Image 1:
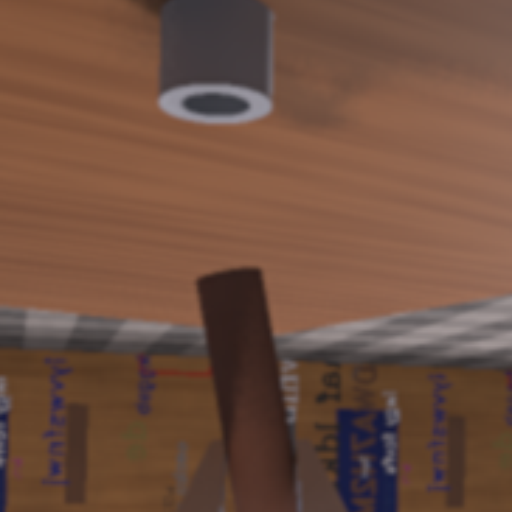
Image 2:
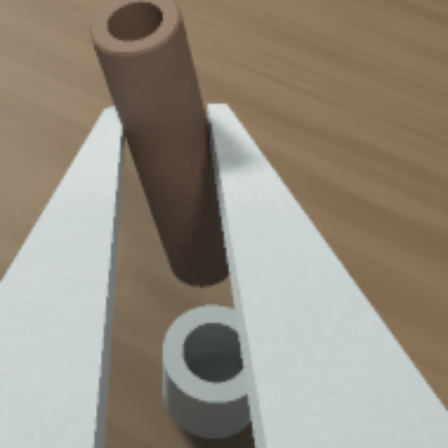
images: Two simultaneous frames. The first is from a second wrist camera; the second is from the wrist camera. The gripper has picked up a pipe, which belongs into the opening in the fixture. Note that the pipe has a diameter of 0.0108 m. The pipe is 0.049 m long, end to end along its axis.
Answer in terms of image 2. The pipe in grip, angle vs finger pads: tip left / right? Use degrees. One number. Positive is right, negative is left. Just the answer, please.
+9
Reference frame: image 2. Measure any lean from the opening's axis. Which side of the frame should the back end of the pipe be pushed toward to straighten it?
Right
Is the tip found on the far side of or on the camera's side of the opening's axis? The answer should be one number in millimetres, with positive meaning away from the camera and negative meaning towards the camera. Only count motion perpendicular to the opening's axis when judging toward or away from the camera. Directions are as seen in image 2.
+1.5
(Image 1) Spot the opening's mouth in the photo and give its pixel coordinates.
(215, 105)
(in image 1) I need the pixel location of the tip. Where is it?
(228, 275)
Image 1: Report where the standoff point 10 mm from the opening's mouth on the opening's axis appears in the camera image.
(214, 166)
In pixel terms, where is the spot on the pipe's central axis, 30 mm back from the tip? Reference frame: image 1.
(260, 459)
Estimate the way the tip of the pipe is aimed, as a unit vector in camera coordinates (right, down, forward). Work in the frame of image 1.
[-0.17, -0.98, 0.03]
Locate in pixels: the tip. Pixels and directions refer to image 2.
(203, 255)
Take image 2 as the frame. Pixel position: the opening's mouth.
(214, 352)
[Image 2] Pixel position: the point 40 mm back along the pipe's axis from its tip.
(150, 75)
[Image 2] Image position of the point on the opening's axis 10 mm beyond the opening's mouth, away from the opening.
(217, 322)
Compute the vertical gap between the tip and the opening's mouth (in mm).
27.2 mm
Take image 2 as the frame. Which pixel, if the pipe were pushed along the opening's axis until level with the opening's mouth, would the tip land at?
(199, 342)
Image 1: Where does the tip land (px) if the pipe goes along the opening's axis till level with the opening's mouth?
(232, 109)
